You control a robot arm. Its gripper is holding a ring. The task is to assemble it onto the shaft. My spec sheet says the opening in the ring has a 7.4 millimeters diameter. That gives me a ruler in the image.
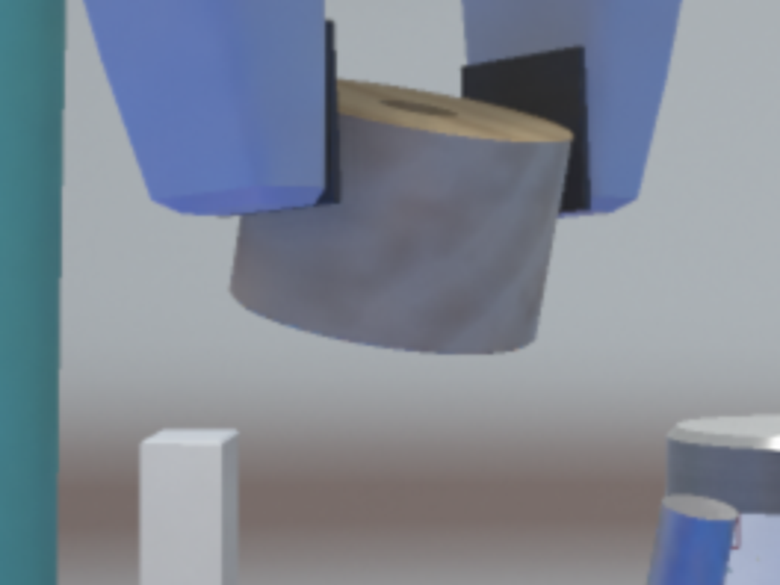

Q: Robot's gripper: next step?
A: Shift the ring 31.9 mm right and 17.7 mm towards the camera. Then guide it straight on.
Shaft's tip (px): [700, 507]
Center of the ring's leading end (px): [384, 313]
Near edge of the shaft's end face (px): [701, 518]
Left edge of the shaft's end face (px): [662, 500]
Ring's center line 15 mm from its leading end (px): [410, 160]
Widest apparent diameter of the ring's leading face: 309 px
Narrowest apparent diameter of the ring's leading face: 66 px
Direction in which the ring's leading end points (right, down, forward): [-0.19, 0.97, 0.17]
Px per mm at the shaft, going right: 11.0
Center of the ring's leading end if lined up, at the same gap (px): [718, 414]
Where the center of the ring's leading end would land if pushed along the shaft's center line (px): [370, 400]
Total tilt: 0 degrees
